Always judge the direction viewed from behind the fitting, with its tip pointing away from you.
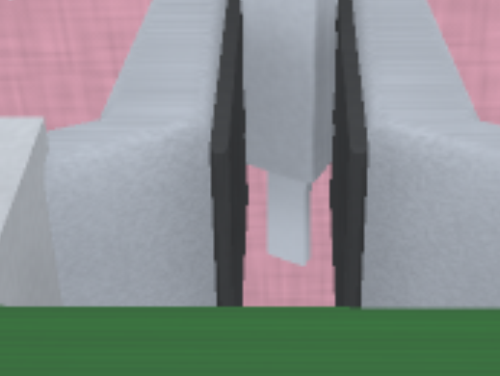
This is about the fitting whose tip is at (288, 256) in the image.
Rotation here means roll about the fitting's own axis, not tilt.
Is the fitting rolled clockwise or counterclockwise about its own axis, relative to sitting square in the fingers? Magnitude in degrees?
clockwise, 27°
